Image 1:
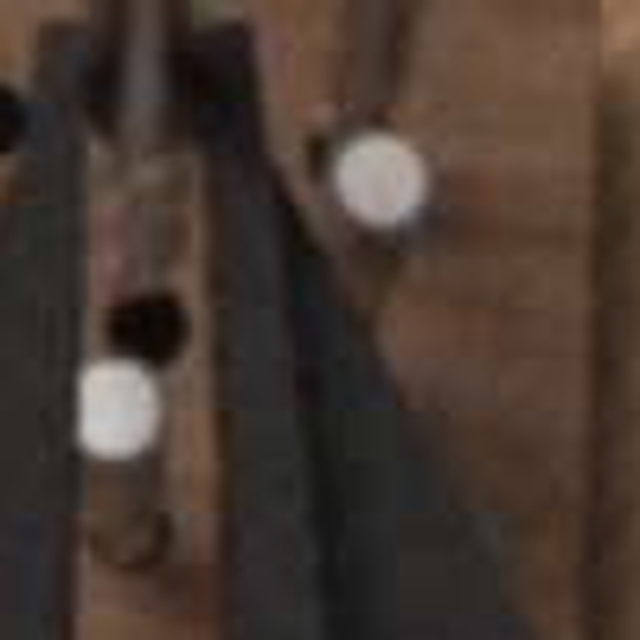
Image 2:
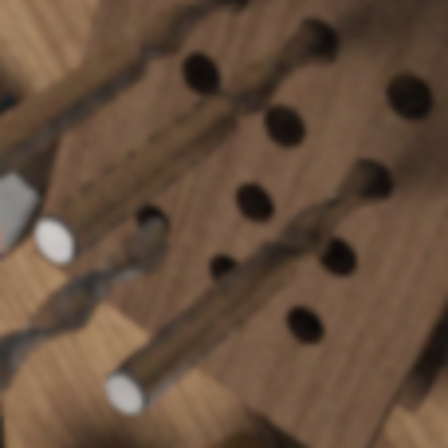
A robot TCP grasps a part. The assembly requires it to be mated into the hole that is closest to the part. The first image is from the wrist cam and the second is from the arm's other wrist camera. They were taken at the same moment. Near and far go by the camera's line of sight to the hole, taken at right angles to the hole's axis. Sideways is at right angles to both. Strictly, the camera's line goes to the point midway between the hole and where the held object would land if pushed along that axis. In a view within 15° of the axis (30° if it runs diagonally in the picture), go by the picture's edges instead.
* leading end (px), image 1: x=142, y=265
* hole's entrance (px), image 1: x=147, y=325
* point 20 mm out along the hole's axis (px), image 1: x=145, y=263
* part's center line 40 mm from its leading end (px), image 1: x=145, y=74
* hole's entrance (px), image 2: x=284, y=126
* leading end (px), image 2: x=160, y=238
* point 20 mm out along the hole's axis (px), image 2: x=183, y=206
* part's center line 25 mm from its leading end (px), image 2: x=12, y=353
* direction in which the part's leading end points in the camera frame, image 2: [0.68, -0.52, 0.52]
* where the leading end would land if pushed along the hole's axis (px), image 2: x=293, y=132
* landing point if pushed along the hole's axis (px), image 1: x=145, y=346
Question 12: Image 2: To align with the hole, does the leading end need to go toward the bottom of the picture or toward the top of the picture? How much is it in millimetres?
up, 1.2 mm
